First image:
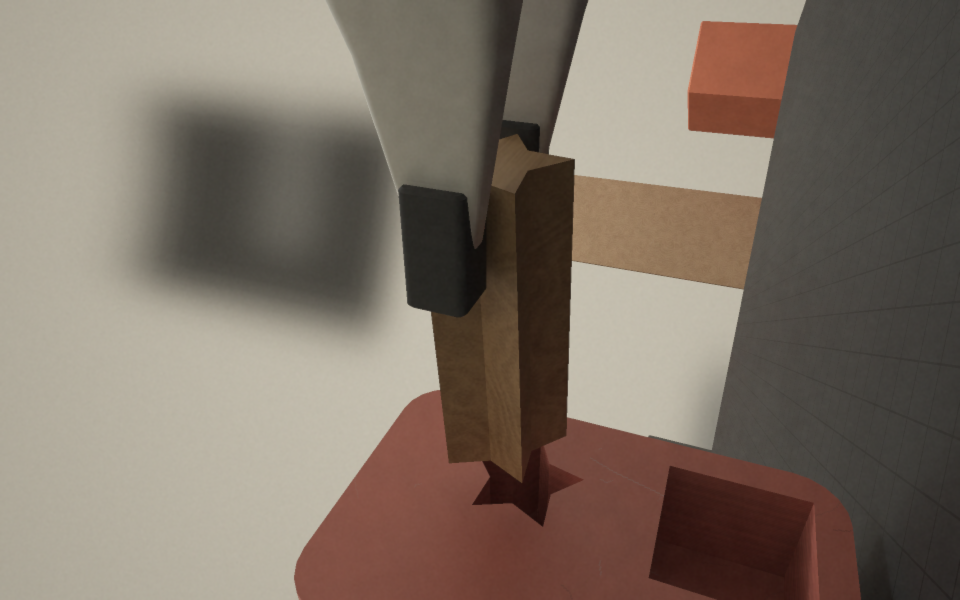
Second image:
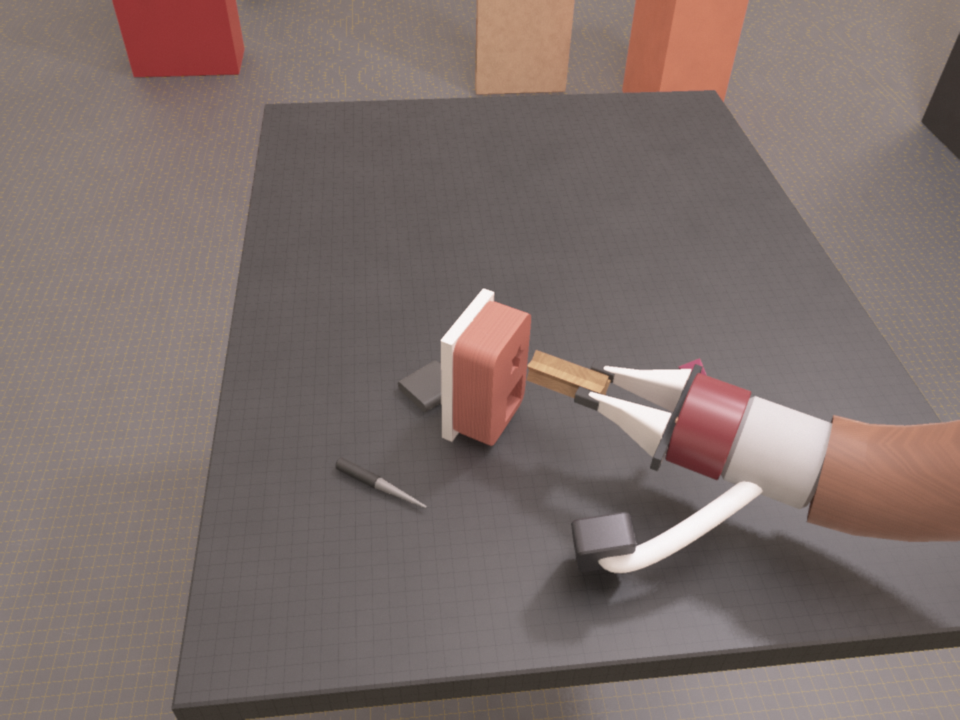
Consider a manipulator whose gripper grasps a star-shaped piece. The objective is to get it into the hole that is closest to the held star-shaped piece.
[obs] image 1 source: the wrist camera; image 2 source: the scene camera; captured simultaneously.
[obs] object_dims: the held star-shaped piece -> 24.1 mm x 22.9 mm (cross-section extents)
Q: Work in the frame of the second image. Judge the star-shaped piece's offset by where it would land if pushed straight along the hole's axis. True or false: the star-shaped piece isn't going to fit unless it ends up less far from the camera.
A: False
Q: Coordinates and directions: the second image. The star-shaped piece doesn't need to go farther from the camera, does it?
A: Yes, it does.
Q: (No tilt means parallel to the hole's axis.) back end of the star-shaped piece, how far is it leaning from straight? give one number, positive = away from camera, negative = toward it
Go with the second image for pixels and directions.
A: -2°
